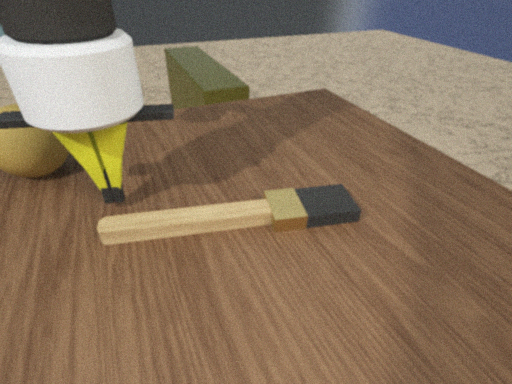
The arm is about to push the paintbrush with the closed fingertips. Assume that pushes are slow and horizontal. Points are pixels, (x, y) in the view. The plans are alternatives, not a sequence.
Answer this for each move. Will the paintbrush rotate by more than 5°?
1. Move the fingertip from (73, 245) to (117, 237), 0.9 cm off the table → No.
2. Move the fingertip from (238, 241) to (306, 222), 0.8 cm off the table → No.
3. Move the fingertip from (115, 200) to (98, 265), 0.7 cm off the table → Yes.
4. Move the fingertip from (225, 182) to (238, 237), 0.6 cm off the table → Yes.
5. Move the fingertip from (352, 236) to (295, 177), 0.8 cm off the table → Yes.
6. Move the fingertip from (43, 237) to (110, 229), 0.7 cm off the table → No.
